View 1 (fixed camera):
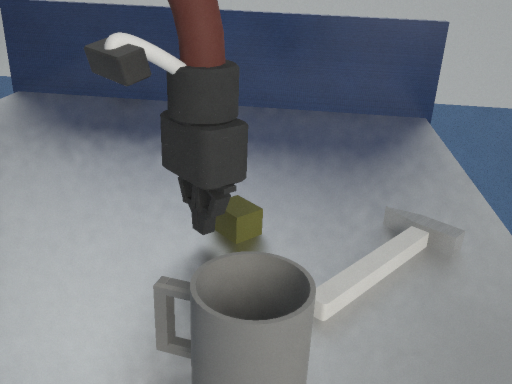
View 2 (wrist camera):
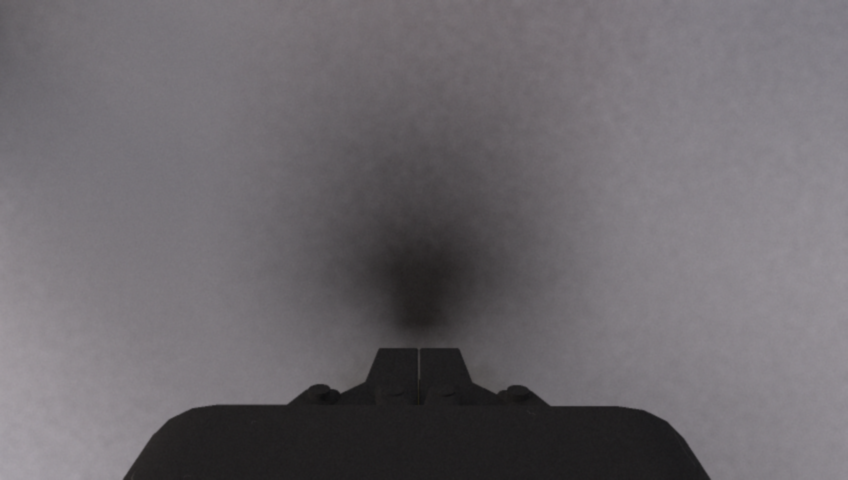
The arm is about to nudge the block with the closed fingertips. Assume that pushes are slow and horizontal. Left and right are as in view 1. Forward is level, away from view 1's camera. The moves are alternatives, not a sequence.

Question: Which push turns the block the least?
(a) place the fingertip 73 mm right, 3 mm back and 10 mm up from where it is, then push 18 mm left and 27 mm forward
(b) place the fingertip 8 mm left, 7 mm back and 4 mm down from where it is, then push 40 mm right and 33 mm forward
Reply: (b)

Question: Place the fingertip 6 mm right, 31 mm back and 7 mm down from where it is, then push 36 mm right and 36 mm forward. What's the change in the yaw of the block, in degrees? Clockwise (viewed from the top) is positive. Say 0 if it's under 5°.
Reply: -20

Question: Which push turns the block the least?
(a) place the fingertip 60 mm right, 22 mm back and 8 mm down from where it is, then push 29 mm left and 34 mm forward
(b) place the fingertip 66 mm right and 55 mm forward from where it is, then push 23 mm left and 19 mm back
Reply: (b)

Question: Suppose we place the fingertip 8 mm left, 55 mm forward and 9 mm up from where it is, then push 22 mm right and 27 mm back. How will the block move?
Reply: It slides, and turns counterclockwise by about 20° (seen from above).

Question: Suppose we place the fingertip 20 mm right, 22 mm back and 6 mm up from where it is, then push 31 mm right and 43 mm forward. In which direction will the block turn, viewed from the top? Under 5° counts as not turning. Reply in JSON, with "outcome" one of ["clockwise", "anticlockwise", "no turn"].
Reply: {"outcome": "anticlockwise"}

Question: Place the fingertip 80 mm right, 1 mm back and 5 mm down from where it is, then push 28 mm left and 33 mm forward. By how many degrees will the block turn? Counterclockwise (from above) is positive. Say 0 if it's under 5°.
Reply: 32

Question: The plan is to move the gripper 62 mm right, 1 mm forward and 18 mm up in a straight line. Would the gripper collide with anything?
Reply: Yes

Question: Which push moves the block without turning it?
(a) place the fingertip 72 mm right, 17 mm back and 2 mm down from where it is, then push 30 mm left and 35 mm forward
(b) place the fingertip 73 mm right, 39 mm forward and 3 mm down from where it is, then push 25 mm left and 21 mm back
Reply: (a)
